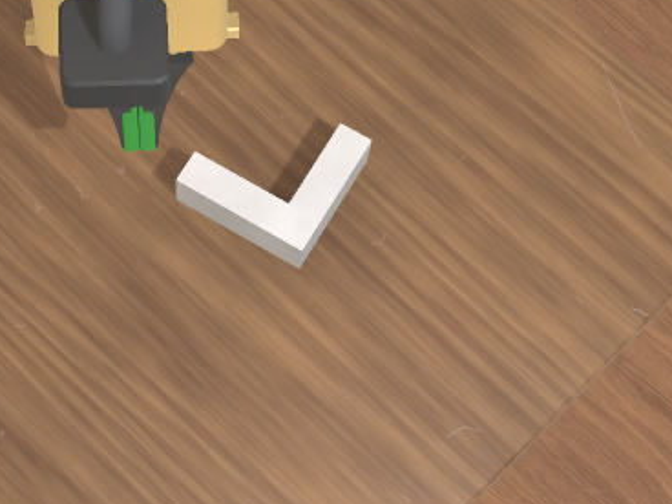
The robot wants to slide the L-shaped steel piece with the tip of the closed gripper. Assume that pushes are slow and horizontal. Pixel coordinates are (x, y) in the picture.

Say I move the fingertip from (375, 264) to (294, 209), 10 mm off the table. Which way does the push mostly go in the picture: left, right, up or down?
left

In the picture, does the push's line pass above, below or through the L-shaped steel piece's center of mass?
Through it

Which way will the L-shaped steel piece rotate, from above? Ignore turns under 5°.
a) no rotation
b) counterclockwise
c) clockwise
a
